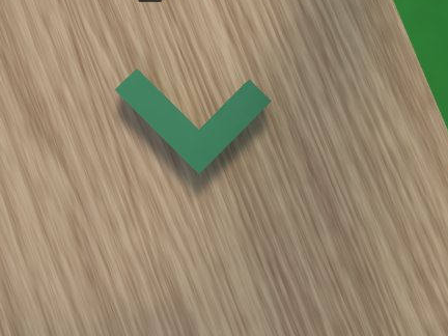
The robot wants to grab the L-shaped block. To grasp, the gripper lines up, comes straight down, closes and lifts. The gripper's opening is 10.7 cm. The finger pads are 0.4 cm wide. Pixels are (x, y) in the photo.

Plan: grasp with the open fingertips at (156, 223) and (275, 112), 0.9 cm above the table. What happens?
The fingers miss it, and close on air.
